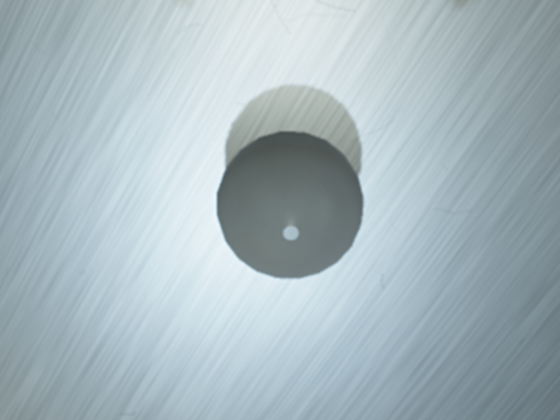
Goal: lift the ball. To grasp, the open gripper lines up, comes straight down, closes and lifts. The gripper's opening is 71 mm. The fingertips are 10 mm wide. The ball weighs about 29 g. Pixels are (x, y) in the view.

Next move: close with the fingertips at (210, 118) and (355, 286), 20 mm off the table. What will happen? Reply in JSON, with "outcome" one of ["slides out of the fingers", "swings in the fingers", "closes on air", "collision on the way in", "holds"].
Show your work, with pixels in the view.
Way in: clear.
The fingers overlap it by 25 mm from their tips.
Width at the pads: 45 mm
Once gripped, the pads press on it head-on.
Weight: about 29 g
Center of mass: (289, 205), 1 mm horizontally from the middle of where it's gripped
The pads can hold that.
Answer: {"outcome": "holds"}
